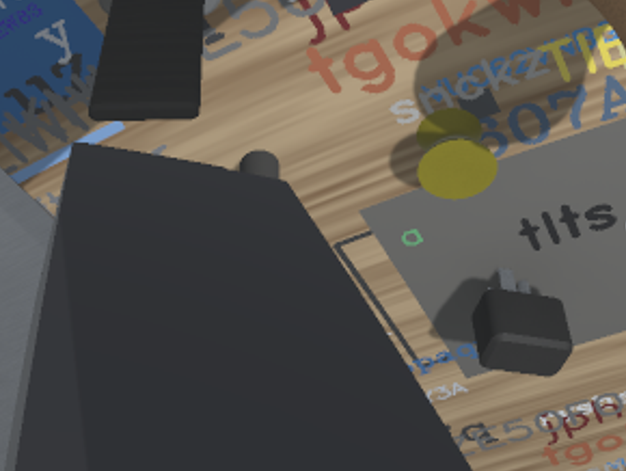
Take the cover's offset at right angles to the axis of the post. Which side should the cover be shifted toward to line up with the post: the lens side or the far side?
the lens side
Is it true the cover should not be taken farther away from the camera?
Yes
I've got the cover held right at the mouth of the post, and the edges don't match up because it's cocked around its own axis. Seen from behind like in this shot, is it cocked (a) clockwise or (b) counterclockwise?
a
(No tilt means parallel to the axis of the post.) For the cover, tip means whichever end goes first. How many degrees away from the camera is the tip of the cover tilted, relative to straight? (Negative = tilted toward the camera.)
3°
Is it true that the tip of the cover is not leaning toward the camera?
Yes
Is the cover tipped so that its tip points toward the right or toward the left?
Its tip points toward the left.
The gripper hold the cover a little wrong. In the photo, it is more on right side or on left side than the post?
Right side
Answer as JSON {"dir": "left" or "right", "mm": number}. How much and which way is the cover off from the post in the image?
{"dir": "right", "mm": 1.4}
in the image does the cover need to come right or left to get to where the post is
left
